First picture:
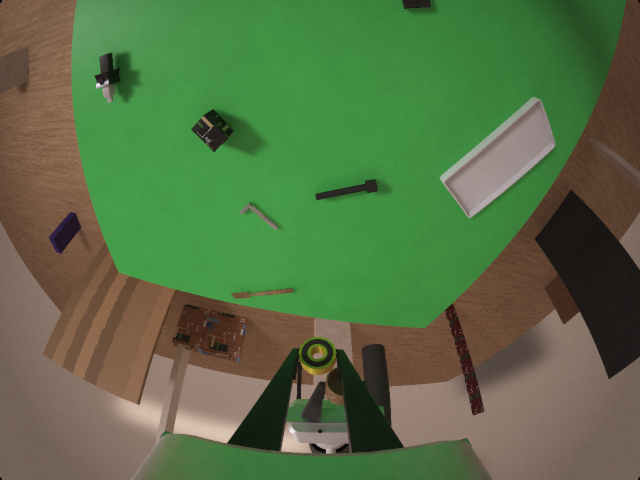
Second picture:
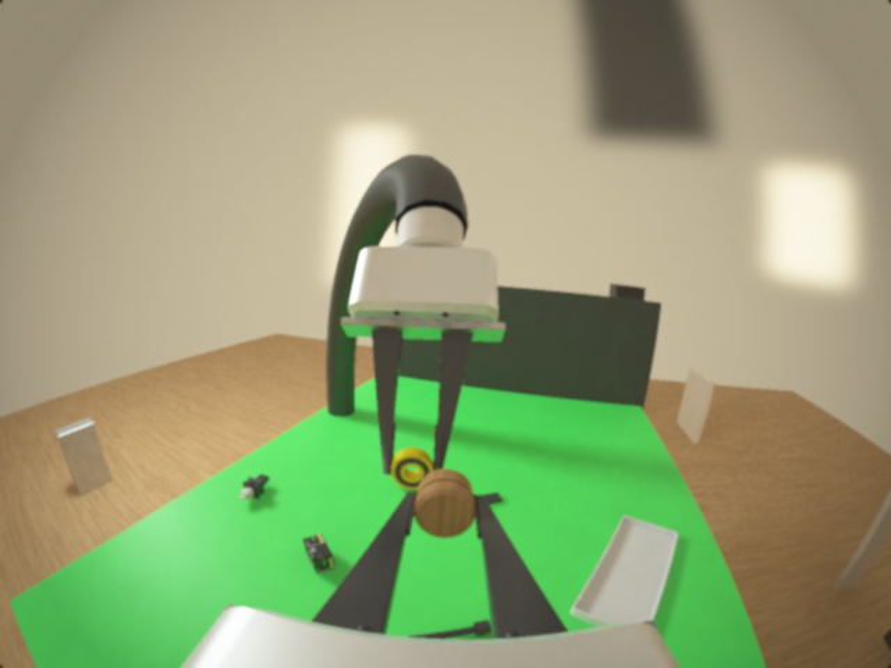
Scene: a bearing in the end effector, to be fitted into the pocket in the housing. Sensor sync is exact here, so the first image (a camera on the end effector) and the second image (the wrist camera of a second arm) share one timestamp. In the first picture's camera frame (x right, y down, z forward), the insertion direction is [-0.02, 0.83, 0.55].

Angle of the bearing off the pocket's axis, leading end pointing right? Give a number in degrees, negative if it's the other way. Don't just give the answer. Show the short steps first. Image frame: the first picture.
Leading end at (318, 358)
10 mm back along its center line: (317, 353)
If it were straight, that would be at (318, 352)
The difference has a component of 0.8 px left
At about 1.44 px/mm, that's 0.8 / 1.44 = 0.6 mm
Its rear end leans asin(0.6 / 10) = 3° that way, so its leading end points right
Answer: 3
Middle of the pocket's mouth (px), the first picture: (343, 380)
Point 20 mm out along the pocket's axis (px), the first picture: (346, 370)
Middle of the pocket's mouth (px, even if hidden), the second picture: (445, 492)
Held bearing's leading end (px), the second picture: (412, 473)
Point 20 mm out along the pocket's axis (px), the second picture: (446, 476)
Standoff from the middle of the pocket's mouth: 31.0 mm
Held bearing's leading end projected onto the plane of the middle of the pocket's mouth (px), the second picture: (406, 496)
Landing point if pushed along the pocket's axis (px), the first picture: (317, 376)

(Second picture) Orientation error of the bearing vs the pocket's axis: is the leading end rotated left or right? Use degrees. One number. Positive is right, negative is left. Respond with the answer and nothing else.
4
